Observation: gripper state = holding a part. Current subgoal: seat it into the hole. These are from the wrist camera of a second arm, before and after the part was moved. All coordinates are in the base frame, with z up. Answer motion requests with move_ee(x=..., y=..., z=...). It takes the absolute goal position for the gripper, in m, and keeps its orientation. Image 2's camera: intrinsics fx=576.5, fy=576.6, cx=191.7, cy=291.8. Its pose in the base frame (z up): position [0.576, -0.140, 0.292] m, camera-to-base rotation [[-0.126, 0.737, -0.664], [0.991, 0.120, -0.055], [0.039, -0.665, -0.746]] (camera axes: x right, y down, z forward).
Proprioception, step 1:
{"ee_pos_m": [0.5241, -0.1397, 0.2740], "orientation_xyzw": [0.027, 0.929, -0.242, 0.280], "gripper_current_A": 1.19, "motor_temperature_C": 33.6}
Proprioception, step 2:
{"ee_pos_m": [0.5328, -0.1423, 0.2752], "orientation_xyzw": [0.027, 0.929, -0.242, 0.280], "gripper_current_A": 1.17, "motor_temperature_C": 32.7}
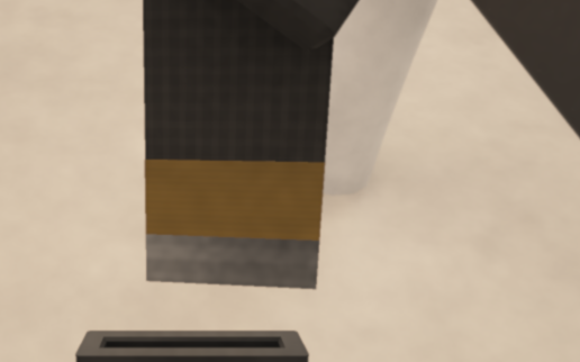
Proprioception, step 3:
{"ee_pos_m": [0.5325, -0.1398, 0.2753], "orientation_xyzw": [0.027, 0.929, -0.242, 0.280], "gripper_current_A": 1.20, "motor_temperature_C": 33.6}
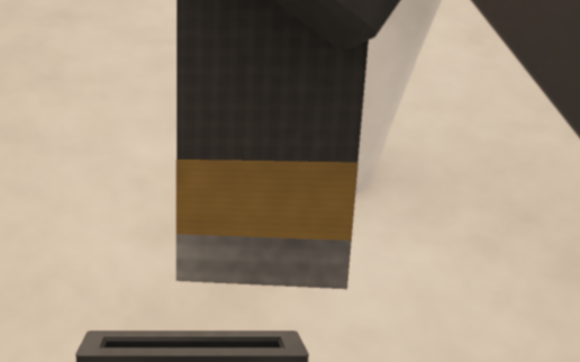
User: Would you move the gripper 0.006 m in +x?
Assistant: move_ee(x=0.5385, y=-0.1398, z=0.2753)
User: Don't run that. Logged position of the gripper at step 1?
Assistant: [0.5241, -0.1397, 0.2740]
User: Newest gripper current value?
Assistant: 1.20 A
